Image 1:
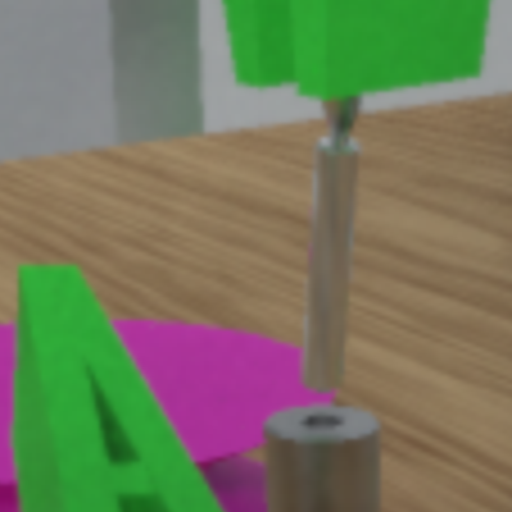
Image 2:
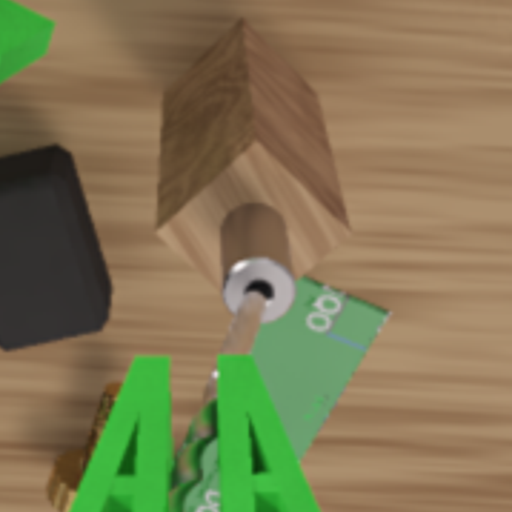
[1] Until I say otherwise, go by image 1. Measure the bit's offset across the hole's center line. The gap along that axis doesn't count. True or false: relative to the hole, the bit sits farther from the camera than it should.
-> False

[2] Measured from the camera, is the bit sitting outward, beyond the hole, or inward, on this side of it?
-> Inward

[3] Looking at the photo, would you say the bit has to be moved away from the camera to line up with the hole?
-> Yes

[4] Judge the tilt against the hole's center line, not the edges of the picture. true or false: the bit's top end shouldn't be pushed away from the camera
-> false

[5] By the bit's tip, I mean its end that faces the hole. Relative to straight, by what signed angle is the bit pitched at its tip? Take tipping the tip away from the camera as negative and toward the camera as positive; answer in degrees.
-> -11°

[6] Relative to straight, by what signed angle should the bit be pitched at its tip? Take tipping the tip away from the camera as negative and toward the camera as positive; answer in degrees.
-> +11°

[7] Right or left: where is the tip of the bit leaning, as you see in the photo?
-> left

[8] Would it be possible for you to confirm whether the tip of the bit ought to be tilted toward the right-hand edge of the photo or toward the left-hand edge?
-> It ought to be tilted toward the right-hand edge.
